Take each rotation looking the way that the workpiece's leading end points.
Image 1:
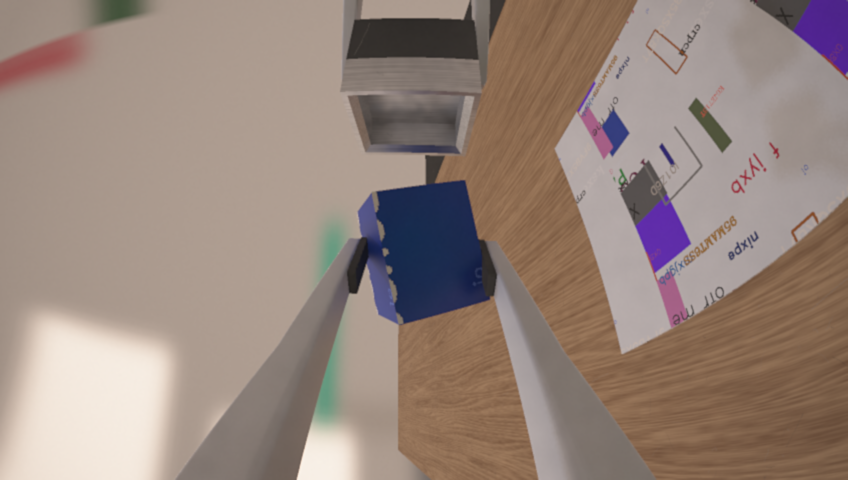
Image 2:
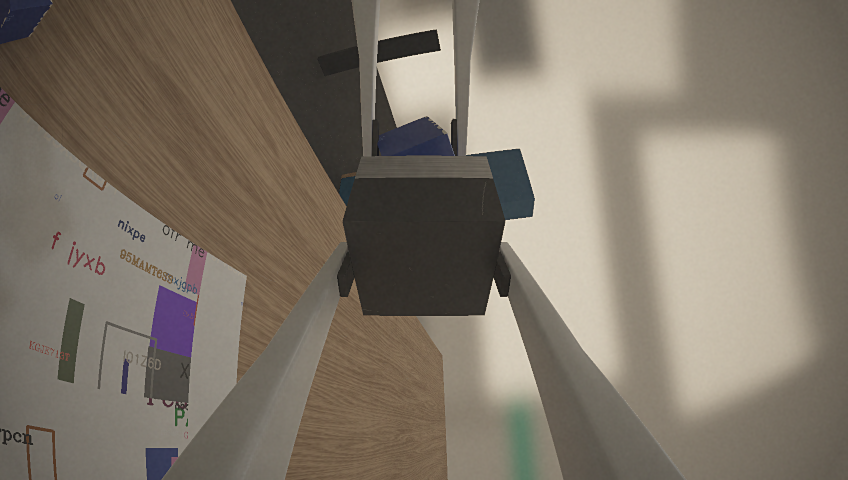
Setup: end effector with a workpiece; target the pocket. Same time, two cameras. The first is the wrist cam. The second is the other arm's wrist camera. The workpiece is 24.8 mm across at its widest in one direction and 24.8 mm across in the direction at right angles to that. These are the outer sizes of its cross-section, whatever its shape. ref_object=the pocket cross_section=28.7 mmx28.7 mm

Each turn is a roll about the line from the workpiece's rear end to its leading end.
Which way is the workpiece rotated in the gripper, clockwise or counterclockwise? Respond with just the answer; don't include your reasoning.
clockwise
